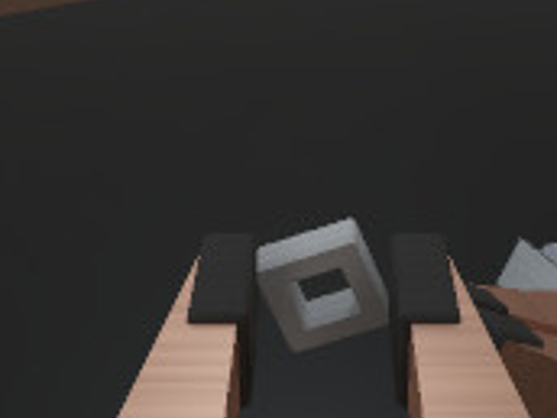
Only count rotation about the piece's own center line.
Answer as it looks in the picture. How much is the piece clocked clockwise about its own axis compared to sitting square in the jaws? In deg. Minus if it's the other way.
-21
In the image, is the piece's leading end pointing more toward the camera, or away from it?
away
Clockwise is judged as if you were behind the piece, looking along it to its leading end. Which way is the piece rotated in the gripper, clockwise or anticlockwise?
anticlockwise
